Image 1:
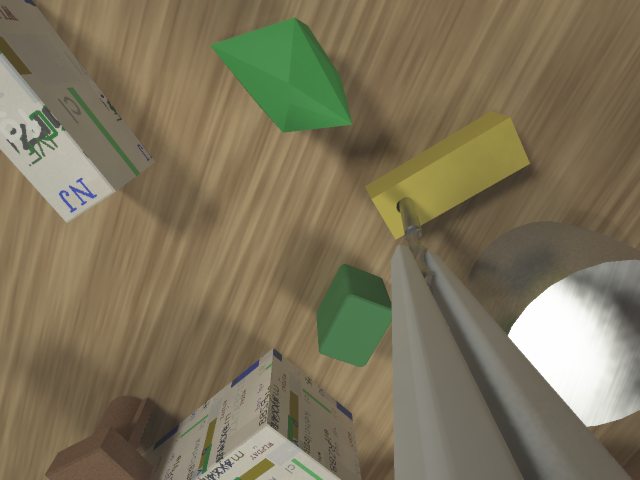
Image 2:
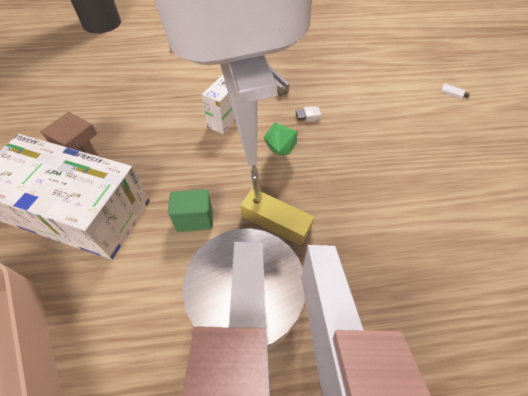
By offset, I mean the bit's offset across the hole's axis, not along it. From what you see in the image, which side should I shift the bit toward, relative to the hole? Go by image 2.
The left

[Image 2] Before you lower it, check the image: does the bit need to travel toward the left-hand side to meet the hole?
Yes

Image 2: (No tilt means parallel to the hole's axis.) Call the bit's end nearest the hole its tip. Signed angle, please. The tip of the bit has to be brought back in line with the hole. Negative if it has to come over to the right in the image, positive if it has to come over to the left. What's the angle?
6°

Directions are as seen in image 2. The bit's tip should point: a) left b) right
a

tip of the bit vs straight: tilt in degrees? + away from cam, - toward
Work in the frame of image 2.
-6°
